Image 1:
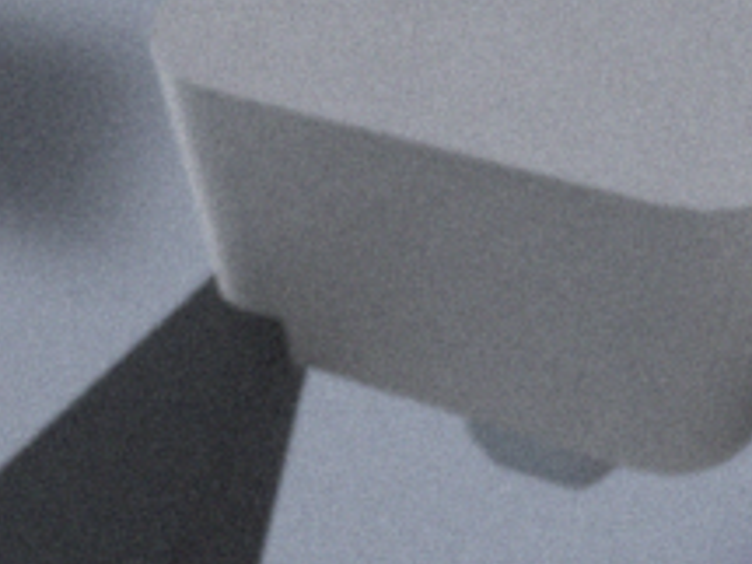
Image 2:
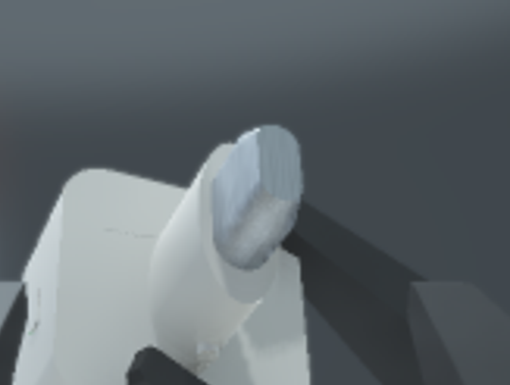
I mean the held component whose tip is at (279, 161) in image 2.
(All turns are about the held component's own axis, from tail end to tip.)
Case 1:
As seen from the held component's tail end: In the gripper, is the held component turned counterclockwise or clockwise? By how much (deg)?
Clockwise, 21°
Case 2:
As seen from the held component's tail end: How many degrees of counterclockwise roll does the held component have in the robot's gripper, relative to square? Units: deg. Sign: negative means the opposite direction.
-21
